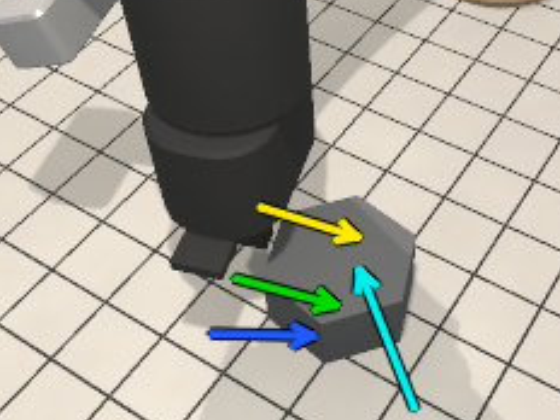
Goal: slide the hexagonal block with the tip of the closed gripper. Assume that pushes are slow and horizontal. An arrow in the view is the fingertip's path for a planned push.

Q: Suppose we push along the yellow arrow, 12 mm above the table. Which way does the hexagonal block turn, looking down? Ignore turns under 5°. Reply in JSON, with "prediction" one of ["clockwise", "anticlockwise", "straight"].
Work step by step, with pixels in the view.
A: The push goes from (260, 207) to (357, 237).
In the view, it goes mostly right.
The center of mass is at (341, 277). Projected to the push's height, it's at (341, 282).
The push's line passes above the center of mass.
Pushing right, above the center of mass, turns it clockwise.
Answer: {"prediction": "clockwise"}
